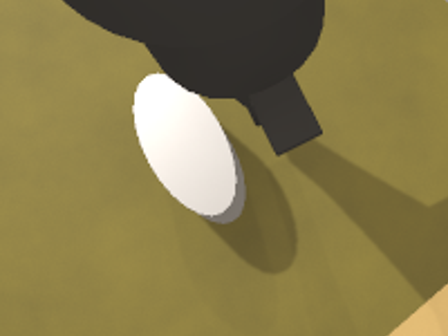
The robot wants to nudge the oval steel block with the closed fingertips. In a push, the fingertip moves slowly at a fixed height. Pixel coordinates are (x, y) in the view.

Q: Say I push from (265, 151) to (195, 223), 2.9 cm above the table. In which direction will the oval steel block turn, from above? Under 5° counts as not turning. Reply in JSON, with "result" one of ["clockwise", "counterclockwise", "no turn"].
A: {"result": "clockwise"}
